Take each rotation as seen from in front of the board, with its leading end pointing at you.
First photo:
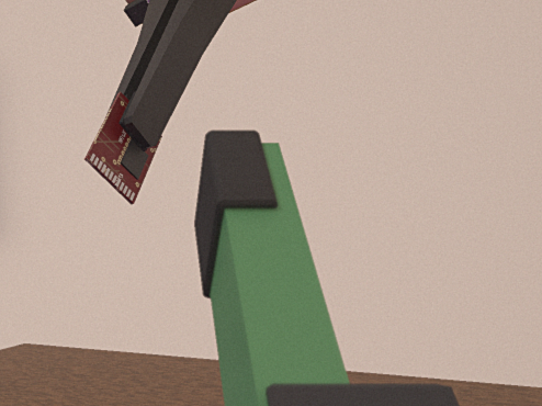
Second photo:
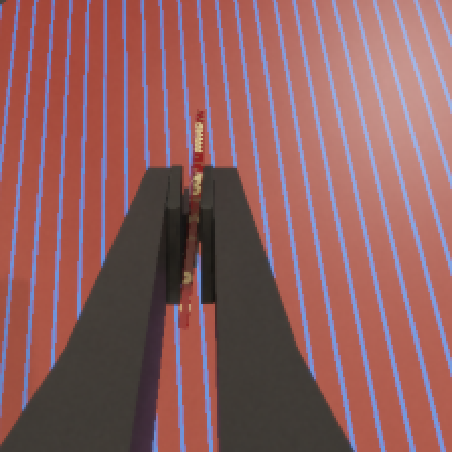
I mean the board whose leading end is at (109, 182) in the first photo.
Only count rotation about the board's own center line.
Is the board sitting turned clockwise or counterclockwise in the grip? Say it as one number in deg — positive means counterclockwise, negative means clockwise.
6
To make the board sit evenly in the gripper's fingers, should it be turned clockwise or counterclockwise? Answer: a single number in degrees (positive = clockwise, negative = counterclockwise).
6
